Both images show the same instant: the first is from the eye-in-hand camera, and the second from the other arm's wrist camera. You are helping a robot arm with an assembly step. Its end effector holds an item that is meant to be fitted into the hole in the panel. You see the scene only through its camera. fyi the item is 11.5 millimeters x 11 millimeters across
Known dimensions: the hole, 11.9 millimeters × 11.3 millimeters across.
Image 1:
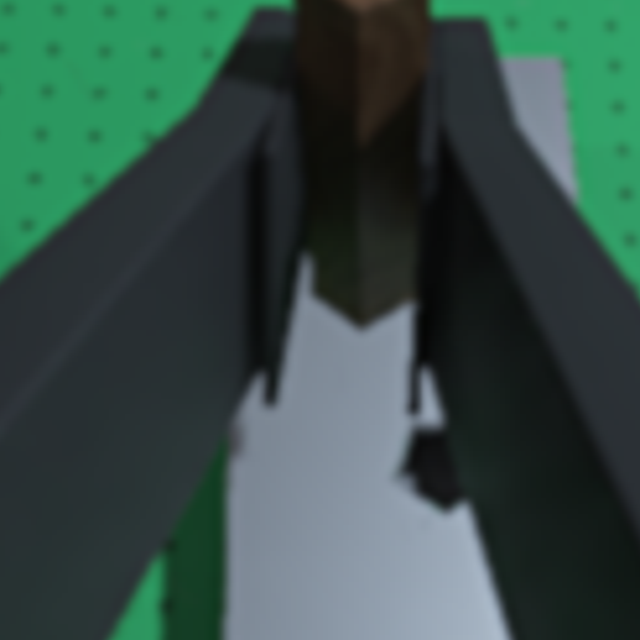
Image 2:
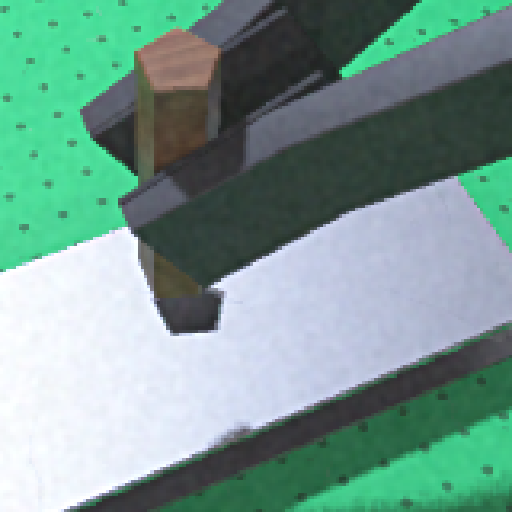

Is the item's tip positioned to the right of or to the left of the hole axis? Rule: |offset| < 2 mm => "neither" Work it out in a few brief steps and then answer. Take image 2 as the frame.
Leading end at (175, 271), hole at (190, 306)
Gap along the axis ≈ 29.6 mm
Pushed straight in, it lands at (172, 370)
Its miss has a component of 15.3 px left
Scale that way ≈ 5.78 px/mm
Offset = 15.3 / 5.78 = 2.6 mm
So: Left

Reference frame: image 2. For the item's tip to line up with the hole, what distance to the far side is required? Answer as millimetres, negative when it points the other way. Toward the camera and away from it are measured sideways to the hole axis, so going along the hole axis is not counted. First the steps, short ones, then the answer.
Image 2: leading end at (175, 271), hole at (190, 306)
Image 1: leading end at (364, 285), hole at (443, 463)
Let g be the gap along the axis, d the offset away from image 2's camera, and s the offset to the right in image 2
s ≈ -2.7 mm
In image 2 it looks 5.4 mm out along the axis: 0.55 g + 0.83 d + 0.01 s = 5.4
In image 1 it looks -12.1 mm across the axis (right is positive): 0.97 d - 0.26 s = -12.1
Solving: g = 29.8 mm, d = -13.2 mm
So: 13.2

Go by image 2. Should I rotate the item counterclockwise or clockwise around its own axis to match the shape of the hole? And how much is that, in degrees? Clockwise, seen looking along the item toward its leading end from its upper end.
5 deg counterclockwise

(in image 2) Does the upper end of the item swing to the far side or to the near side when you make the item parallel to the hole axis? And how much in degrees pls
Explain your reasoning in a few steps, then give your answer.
If it were straight, the item would be seen about 35° from end-on
It's seen about 33° from end-on
Its upper end leans 35 - 33 = 2° to the near side, so its leading end points to the far side
So: 2 deg to the far side
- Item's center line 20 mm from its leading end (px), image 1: (364, 178)
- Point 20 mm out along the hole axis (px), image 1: (456, 392)
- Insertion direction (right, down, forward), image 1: [-0.04, 0.50, 0.87]
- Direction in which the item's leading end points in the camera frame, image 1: [-0.02, 0.52, 0.85]
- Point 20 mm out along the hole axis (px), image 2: (193, 239)
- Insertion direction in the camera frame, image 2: [-0.04, 0.63, 0.78]
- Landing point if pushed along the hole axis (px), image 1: (358, 402)

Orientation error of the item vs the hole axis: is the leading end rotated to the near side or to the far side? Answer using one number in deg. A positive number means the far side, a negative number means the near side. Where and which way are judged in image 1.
-1
